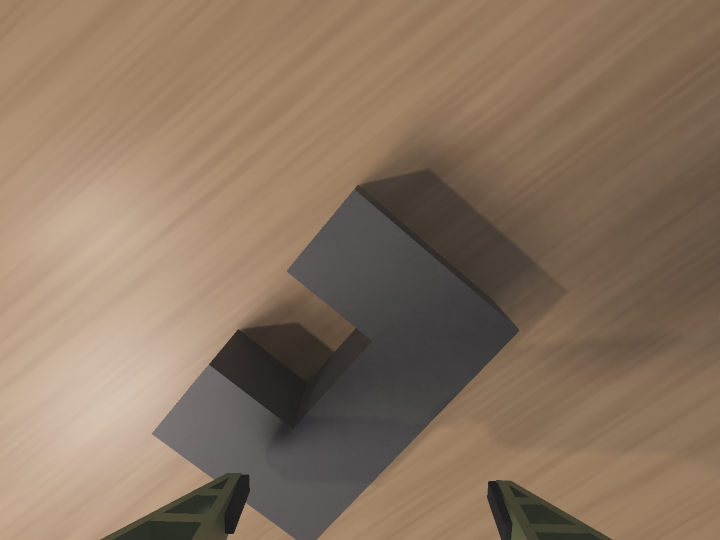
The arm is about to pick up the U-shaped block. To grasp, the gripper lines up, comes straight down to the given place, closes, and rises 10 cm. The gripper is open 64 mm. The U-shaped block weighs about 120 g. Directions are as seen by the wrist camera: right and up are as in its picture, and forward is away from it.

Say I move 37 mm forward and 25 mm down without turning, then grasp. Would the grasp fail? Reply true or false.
true

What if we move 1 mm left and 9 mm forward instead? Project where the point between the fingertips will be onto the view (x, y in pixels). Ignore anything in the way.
(363, 471)

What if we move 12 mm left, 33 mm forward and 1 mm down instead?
(332, 445)
